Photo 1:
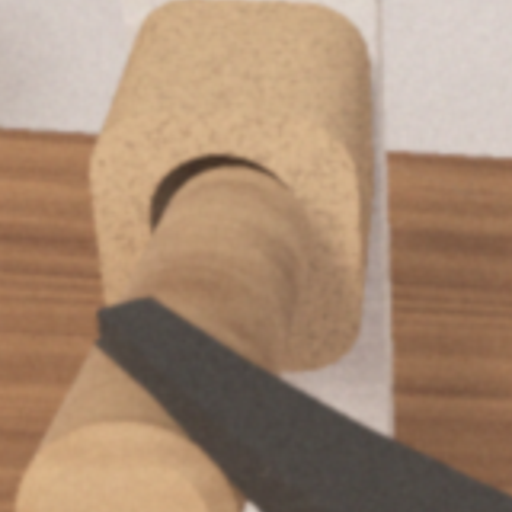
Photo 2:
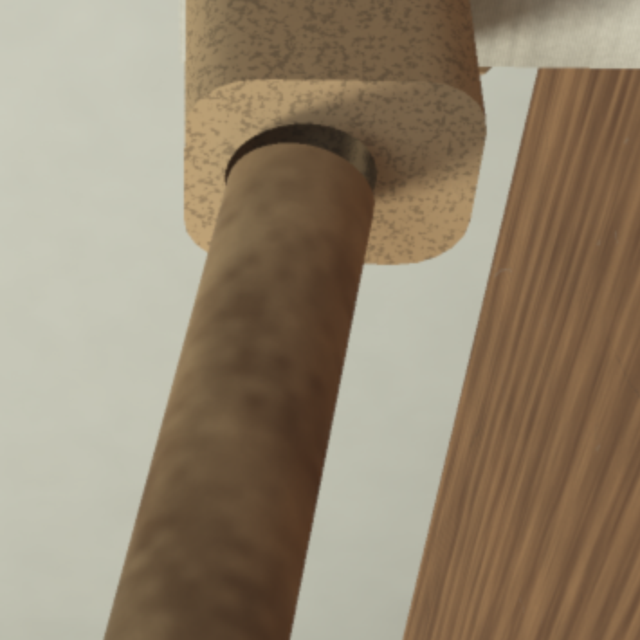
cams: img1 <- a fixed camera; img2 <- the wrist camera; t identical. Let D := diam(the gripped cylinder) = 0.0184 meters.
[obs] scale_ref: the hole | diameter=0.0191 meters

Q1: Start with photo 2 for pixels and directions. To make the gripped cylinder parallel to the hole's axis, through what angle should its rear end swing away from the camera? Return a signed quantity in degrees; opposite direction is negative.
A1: 1
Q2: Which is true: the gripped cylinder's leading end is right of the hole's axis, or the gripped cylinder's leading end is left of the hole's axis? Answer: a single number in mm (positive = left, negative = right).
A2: 0
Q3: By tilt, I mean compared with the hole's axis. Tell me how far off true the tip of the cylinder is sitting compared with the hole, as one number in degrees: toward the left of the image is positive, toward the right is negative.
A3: -11°
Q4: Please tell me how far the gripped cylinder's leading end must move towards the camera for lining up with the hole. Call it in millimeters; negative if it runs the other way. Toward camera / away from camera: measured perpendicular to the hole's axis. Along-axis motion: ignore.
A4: -2
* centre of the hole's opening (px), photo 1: (226, 222)
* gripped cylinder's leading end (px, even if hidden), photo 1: (240, 235)
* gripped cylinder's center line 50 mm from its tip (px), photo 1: (188, 367)
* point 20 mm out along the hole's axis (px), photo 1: (208, 298)
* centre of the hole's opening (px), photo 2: (300, 178)
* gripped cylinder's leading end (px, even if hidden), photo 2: (302, 186)
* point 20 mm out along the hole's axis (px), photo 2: (306, 300)
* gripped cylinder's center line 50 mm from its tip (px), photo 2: (225, 518)
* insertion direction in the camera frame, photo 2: [0.00, -0.77, 0.64]
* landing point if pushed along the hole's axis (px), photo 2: (302, 167)
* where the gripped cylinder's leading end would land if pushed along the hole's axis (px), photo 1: (242, 223)
